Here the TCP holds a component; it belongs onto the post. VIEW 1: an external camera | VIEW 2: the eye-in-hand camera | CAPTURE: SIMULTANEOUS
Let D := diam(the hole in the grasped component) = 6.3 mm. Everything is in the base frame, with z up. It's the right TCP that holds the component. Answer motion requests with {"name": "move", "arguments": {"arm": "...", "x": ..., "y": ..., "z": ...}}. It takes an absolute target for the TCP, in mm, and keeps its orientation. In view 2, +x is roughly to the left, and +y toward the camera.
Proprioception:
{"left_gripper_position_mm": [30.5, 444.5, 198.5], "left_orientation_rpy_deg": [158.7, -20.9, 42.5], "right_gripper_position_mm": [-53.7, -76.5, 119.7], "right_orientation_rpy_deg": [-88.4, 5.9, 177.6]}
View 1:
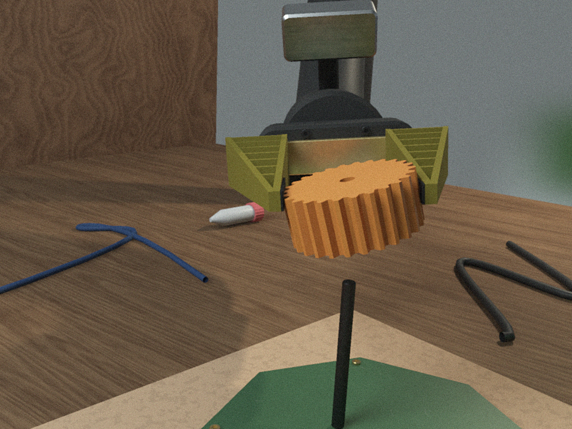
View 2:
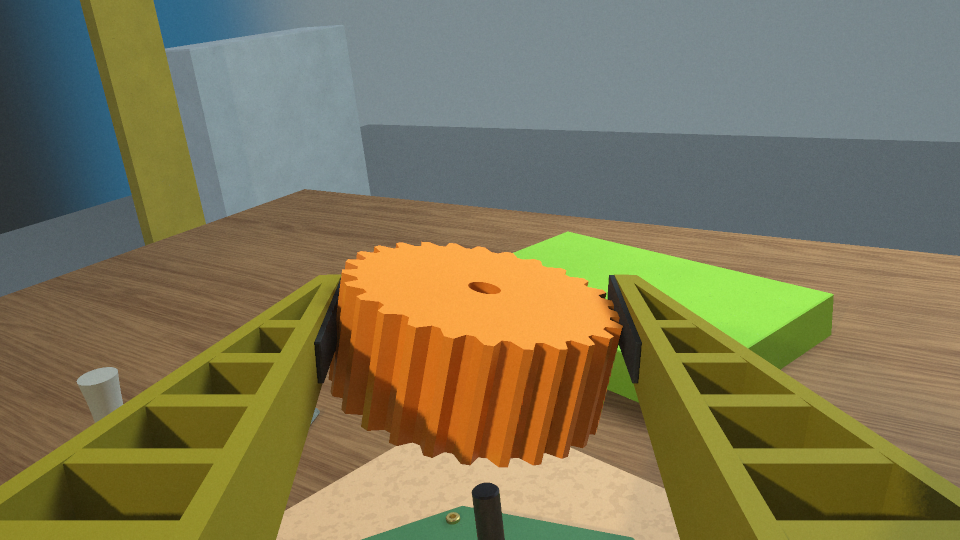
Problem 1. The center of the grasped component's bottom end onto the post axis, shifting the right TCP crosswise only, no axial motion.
{"name": "move", "arguments": {"arm": "right", "x": -55.4, "y": -74.9, "z": 119.7}}
